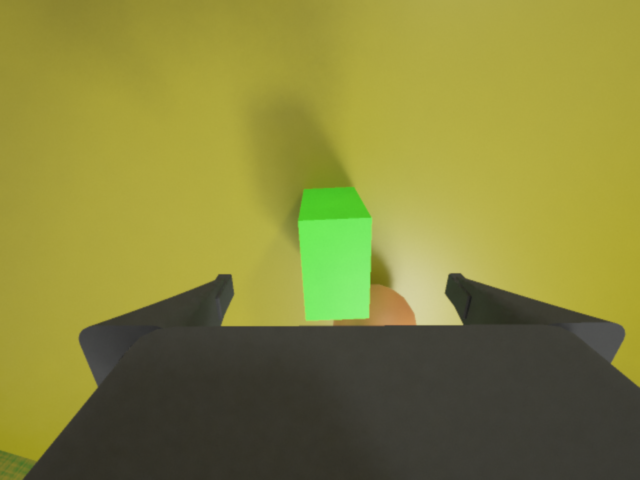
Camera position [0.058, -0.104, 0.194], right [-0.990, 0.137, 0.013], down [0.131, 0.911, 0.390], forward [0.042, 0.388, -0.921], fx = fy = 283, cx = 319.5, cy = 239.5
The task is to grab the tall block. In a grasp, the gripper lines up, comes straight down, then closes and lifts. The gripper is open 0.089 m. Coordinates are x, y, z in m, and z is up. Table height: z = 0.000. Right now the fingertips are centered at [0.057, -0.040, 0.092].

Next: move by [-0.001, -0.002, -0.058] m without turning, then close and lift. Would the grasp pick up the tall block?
Yes

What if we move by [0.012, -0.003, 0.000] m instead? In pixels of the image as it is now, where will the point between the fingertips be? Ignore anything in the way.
[311, 282]
